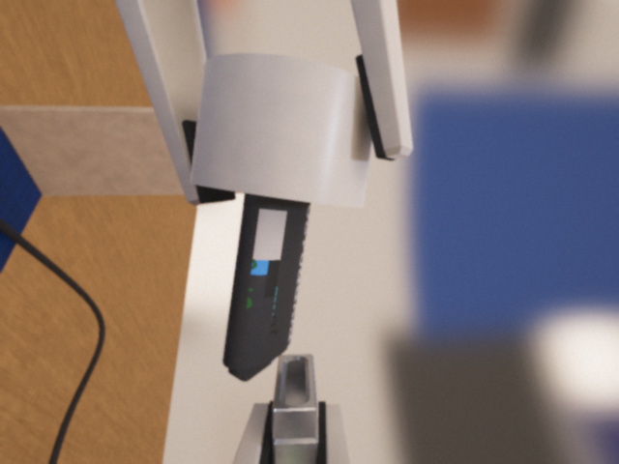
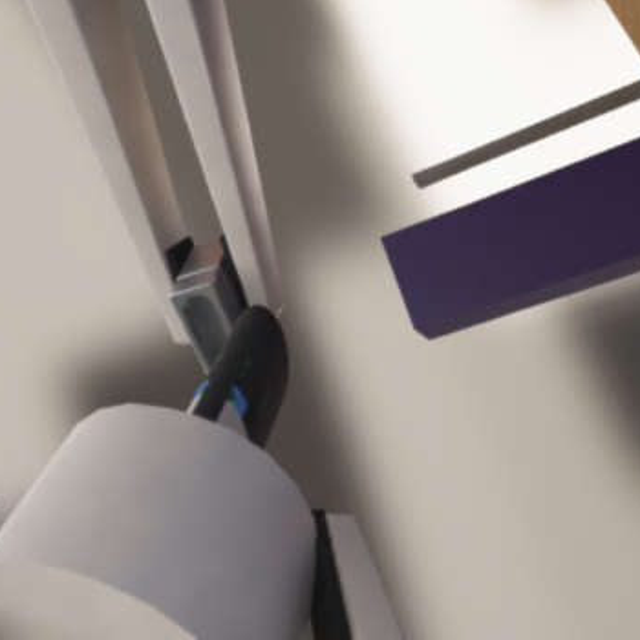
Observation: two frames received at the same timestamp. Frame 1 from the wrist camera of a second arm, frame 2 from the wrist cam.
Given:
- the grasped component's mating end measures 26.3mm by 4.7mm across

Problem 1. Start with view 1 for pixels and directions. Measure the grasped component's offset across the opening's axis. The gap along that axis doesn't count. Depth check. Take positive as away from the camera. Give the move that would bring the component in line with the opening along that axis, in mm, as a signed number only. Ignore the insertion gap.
-2.3
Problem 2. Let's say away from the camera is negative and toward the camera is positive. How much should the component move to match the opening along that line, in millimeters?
+2.3 mm
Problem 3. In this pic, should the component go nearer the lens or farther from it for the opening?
Nearer
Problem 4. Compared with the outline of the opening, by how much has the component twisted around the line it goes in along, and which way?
Clockwise, 25°.
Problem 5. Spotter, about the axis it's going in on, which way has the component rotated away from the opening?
Clockwise
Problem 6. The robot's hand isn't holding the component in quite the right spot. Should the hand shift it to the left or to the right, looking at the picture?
It should shift it to the right.
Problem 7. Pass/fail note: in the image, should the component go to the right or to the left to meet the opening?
To the right
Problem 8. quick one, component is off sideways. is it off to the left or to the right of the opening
to the left
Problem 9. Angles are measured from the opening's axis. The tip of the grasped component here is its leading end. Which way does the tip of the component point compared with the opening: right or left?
Left
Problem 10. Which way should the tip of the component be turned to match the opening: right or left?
Right
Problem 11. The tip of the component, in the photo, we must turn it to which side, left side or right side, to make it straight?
right
